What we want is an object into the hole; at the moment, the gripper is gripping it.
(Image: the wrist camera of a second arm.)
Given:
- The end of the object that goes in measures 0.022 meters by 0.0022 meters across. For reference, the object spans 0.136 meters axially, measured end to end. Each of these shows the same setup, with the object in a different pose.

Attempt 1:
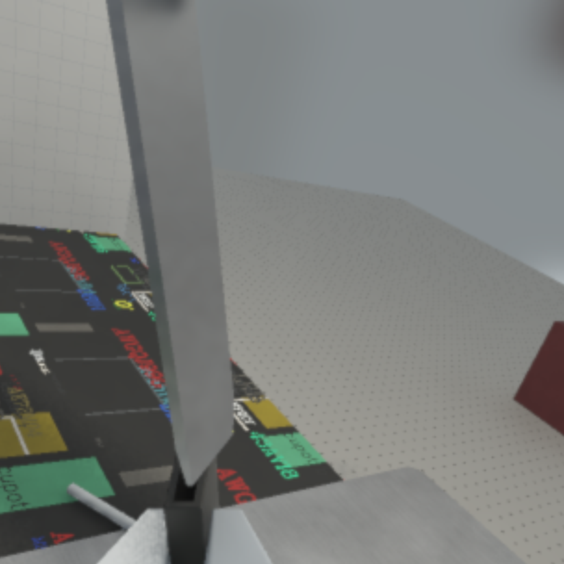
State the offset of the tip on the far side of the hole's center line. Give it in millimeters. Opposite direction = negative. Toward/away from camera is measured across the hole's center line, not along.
-4
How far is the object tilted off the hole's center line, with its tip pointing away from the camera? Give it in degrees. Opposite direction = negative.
-5
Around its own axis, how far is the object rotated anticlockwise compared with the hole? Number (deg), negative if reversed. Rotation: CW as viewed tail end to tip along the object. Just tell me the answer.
-18
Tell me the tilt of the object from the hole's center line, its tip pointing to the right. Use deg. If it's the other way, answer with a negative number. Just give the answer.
2

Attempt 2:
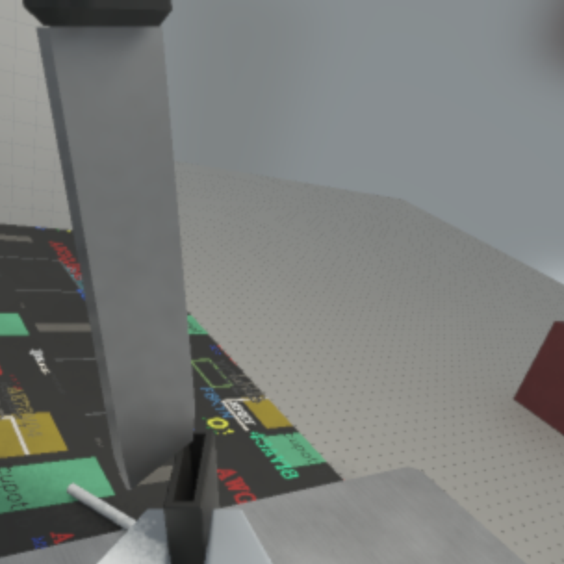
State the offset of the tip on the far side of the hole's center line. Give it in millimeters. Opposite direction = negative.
2
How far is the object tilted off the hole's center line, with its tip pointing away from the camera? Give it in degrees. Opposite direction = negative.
0
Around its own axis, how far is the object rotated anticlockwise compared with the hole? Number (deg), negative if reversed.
-30
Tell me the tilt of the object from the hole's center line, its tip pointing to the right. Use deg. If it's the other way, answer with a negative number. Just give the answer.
0

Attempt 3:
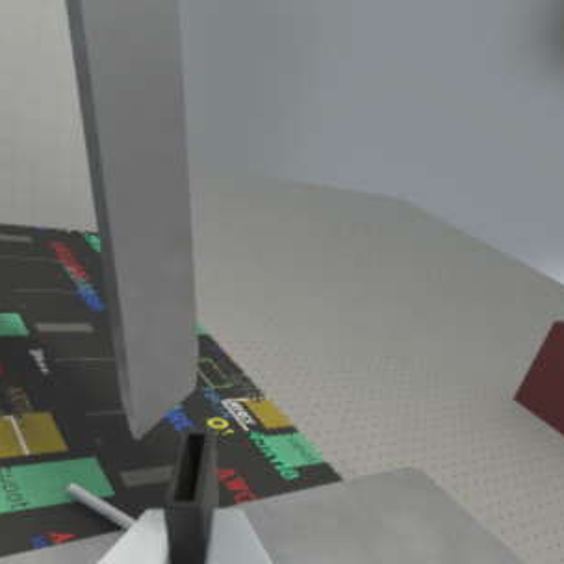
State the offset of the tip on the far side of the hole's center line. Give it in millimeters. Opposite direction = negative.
-3
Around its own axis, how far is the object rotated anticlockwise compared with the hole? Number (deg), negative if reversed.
-23
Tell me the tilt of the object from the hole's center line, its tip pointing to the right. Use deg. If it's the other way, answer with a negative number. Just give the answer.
-1

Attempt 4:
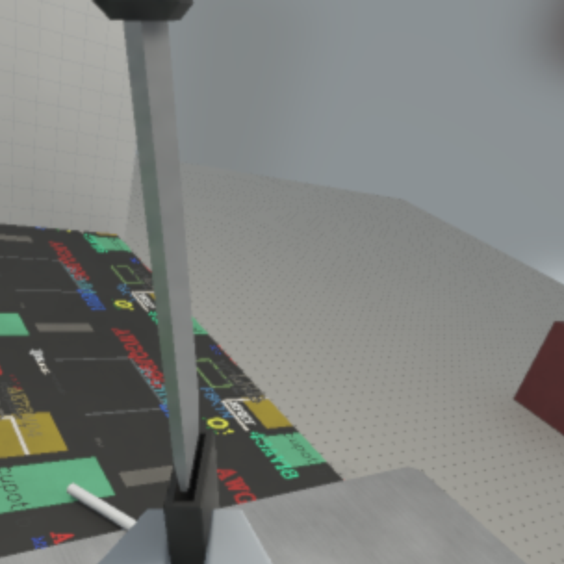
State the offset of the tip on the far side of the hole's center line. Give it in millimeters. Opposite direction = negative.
0
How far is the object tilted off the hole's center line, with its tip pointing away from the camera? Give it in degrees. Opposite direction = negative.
0
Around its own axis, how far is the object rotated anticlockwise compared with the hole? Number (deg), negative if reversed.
0
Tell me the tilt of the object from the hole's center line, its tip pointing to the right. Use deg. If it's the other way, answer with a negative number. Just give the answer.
0

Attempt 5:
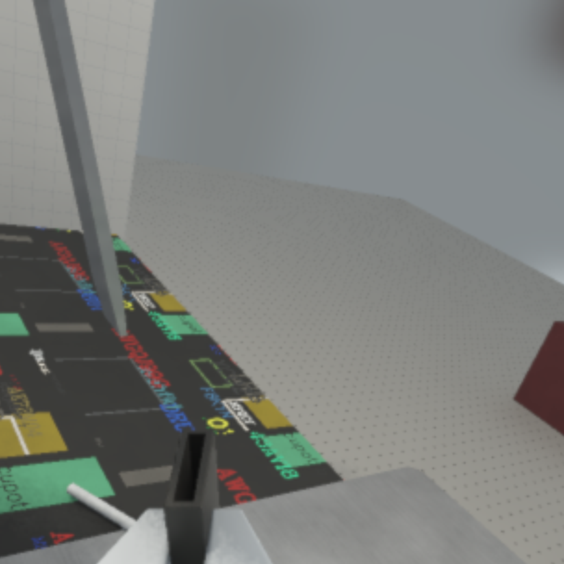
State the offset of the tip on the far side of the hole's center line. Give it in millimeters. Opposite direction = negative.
12
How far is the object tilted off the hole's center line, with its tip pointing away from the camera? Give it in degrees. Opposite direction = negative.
-10
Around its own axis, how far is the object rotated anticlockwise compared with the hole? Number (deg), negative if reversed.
23
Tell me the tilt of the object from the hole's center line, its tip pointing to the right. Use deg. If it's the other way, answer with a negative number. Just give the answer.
3

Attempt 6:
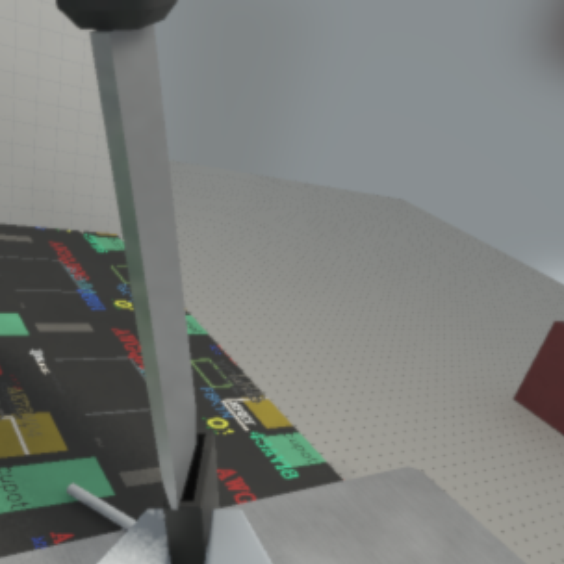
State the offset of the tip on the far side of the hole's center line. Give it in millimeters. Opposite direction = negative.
-4
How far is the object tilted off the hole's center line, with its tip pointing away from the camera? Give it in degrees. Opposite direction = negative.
3
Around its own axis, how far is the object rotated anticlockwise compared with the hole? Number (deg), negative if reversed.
-4
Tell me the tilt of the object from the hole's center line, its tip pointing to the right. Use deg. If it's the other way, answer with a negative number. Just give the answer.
1

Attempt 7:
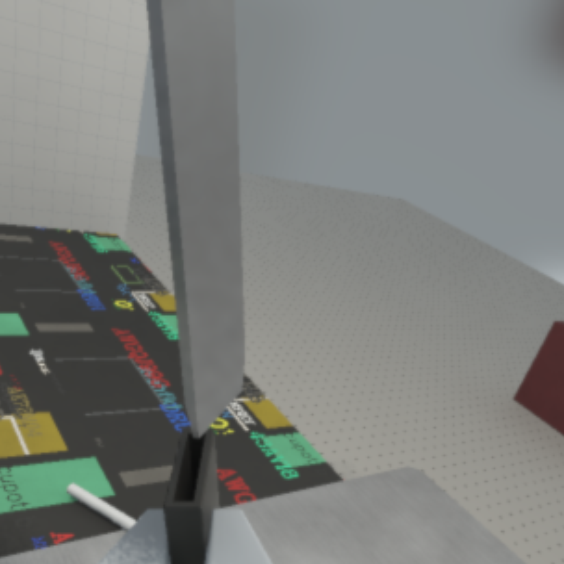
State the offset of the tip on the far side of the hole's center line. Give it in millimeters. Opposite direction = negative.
5
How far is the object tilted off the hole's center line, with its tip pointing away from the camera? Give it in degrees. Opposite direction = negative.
0
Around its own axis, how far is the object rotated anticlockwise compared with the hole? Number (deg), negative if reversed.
-22
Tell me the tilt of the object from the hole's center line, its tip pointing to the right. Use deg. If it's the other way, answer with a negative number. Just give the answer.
0

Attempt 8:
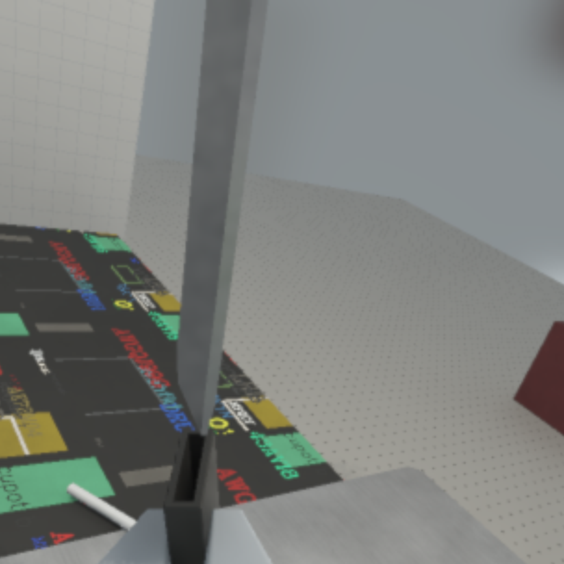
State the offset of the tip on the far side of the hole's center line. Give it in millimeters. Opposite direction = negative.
8
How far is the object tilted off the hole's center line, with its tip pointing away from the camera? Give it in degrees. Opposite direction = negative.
2
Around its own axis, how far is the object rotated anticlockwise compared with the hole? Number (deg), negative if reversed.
21
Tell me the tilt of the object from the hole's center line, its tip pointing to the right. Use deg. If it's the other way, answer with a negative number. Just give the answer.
-9
